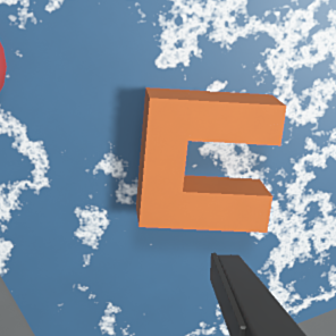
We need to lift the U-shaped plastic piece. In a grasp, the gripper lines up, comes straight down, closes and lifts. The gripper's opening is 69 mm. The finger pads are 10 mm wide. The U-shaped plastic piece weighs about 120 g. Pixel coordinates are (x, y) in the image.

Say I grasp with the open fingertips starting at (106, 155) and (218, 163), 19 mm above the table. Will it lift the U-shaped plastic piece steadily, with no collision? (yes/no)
yes
